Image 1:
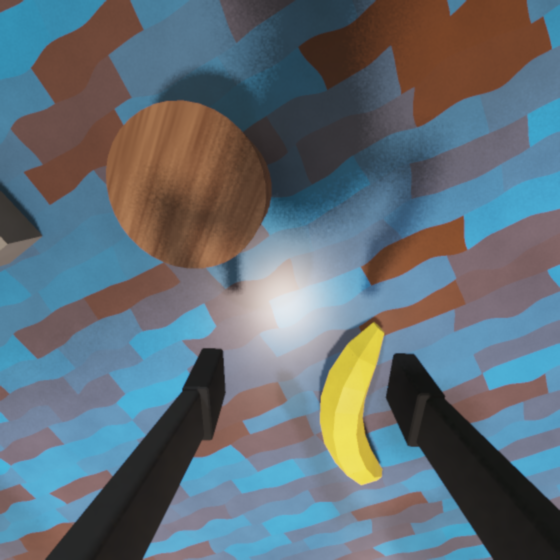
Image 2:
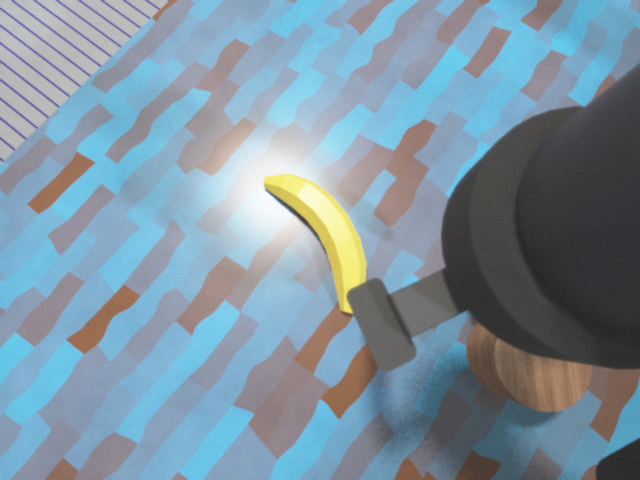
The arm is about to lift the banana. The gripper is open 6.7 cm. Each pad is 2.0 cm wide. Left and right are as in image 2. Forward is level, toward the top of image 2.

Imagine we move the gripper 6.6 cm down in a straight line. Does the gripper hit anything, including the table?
Yes.
